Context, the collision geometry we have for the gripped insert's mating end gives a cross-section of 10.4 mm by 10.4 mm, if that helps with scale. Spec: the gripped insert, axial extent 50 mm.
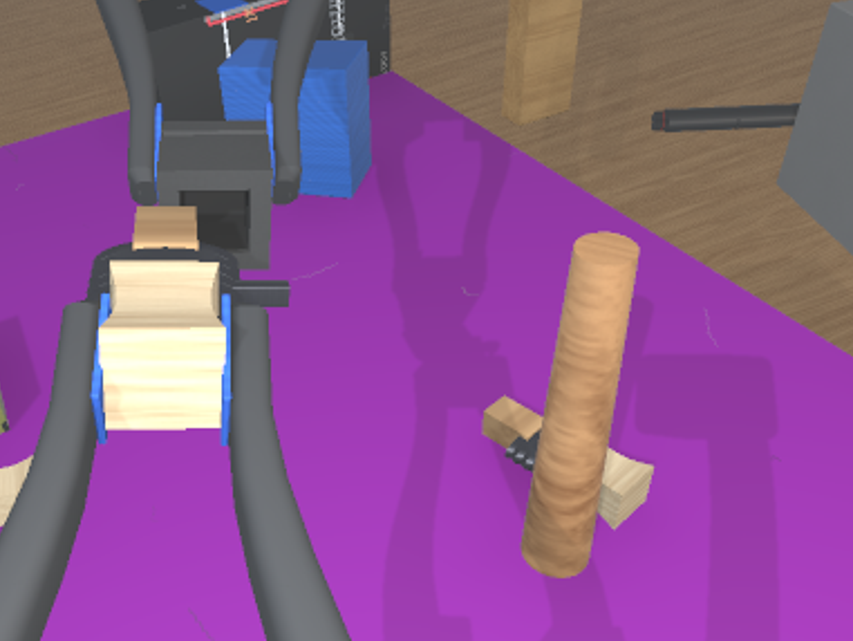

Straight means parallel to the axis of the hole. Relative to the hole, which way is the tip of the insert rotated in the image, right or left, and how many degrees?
Left, 1.7 degrees
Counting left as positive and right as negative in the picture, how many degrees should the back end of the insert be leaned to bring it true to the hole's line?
1.7°
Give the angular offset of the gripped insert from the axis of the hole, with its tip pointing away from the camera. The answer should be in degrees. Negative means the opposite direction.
7.7
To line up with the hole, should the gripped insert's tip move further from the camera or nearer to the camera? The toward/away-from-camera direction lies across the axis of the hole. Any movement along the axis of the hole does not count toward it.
nearer
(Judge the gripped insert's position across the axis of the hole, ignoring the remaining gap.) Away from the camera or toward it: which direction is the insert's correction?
Toward the camera.
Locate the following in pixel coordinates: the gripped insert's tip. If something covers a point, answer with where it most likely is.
(166, 232)
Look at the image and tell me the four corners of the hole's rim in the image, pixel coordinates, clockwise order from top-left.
(181, 192), (248, 192), (247, 250), (183, 251)
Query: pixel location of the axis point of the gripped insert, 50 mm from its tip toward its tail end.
(163, 378)
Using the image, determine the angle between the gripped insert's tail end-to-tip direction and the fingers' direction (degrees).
22.8°
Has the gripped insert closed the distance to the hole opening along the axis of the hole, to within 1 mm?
yes
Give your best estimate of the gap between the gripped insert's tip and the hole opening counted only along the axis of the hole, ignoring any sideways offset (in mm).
1 mm
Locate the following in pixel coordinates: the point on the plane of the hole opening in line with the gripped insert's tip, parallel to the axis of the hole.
(166, 230)
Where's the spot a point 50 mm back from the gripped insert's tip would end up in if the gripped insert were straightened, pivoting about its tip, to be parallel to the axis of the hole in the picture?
(151, 419)
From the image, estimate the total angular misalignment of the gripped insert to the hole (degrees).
7.9°
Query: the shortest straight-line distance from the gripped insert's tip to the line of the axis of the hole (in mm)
9 mm
